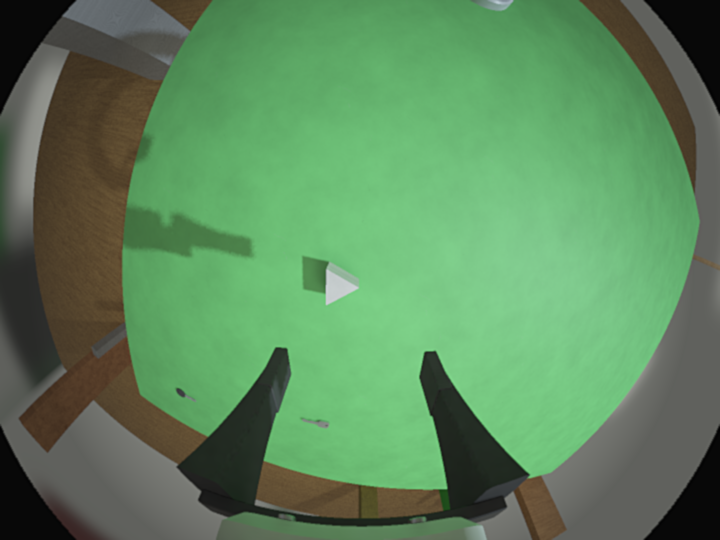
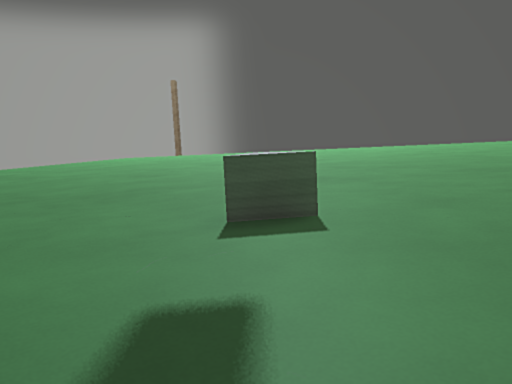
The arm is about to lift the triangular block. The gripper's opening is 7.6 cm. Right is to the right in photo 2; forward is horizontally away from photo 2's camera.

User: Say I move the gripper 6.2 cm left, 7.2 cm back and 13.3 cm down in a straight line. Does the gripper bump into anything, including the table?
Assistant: No
